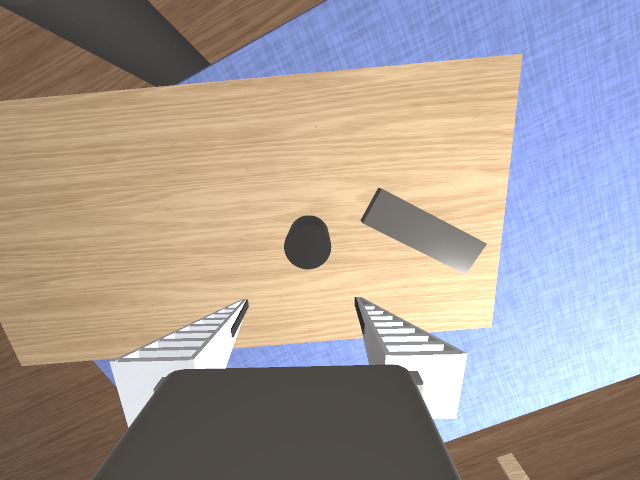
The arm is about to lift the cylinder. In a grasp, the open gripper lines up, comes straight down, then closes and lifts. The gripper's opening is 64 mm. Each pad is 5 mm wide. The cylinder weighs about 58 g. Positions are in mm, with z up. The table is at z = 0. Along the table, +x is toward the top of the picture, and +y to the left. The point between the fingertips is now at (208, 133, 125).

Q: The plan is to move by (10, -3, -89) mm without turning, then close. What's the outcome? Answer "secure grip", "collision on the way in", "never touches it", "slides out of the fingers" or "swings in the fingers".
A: secure grip
